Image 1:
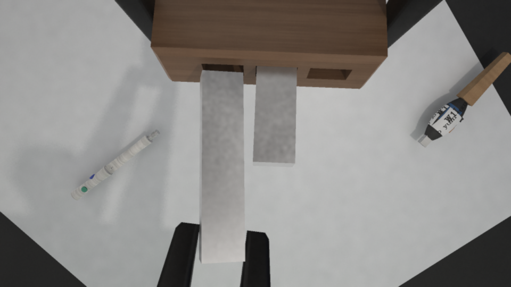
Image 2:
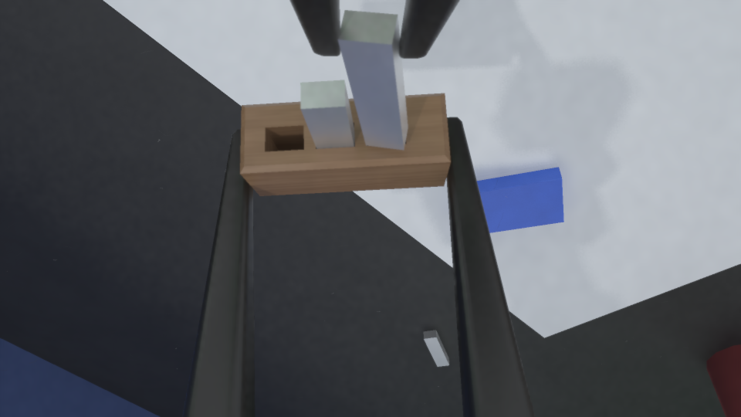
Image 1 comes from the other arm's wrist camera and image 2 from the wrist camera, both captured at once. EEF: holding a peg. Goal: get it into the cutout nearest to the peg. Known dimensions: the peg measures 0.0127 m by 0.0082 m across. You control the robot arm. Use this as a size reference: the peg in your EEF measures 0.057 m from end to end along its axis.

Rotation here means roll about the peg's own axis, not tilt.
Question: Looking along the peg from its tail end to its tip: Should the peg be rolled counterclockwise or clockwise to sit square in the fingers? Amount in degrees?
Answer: counterclockwise, 10°
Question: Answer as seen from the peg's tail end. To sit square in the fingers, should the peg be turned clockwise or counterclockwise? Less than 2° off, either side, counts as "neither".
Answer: counterclockwise
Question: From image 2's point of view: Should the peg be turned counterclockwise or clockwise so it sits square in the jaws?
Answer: counterclockwise
